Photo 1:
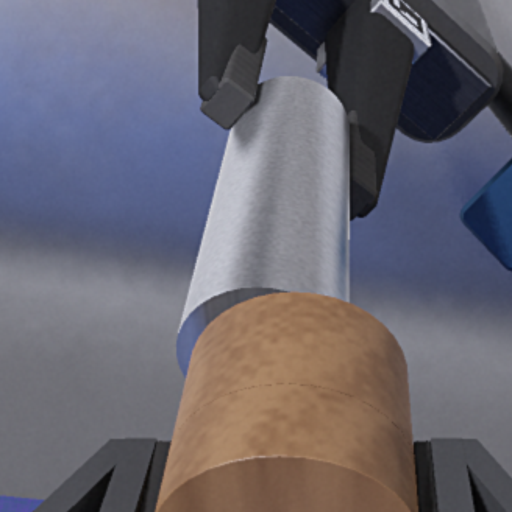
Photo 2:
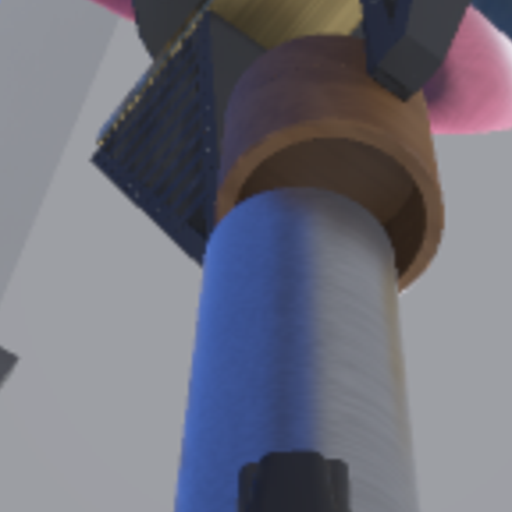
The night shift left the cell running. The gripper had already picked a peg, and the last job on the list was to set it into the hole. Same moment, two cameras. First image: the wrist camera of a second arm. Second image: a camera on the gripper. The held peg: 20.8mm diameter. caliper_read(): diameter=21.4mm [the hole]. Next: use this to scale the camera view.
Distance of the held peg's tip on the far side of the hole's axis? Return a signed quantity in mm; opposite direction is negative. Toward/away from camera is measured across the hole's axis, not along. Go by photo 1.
1
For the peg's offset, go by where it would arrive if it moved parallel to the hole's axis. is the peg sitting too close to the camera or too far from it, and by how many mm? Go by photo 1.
too far from the camera, 1 mm
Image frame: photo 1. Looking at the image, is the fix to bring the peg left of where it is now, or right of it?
The fix is to bring it right.
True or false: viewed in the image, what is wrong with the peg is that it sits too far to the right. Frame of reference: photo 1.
False
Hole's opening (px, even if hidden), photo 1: (299, 377)
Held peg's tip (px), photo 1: (262, 356)
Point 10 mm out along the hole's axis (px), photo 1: (303, 323)
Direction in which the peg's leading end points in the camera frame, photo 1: [0.00, 0.60, -0.80]
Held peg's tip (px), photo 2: (299, 270)
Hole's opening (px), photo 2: (329, 223)
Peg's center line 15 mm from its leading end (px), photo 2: (298, 350)
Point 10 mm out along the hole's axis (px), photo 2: (331, 271)
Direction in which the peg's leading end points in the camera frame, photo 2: [0.00, -0.52, 0.85]
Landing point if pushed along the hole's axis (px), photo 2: (299, 249)
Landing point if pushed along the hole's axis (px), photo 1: (259, 380)
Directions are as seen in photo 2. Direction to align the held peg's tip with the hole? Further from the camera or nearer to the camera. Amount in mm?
Nearer, 3 mm
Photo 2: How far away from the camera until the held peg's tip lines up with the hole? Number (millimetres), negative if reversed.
-3
